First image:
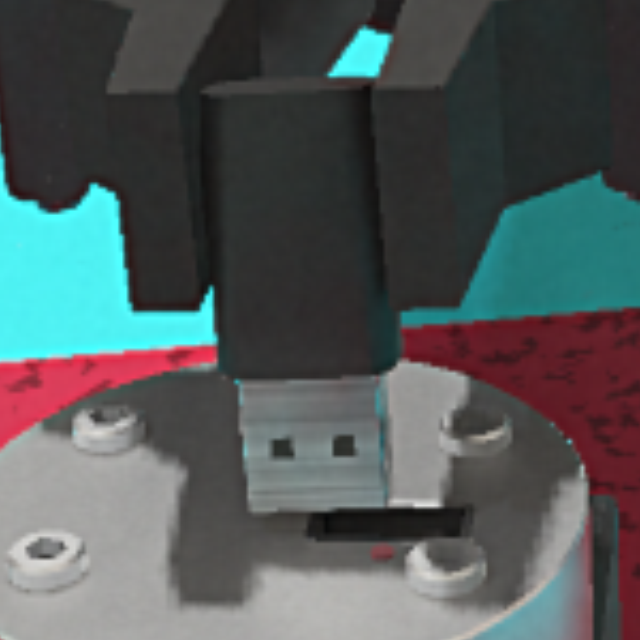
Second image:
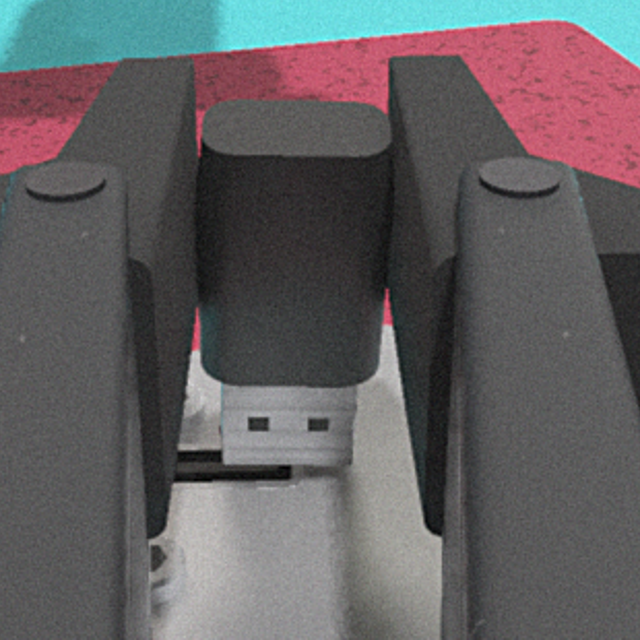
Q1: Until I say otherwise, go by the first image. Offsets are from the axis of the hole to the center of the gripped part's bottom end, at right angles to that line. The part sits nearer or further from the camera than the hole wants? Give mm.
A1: Further, 0.9 mm.
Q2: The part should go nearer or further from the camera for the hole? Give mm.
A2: Nearer, 0.9 mm.
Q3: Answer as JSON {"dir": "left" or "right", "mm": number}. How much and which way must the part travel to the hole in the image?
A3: {"dir": "right", "mm": 5.7}
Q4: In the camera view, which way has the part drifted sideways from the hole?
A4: To the left
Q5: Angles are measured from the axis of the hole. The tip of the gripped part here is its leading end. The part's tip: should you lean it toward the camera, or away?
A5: away
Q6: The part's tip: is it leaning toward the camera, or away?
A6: toward
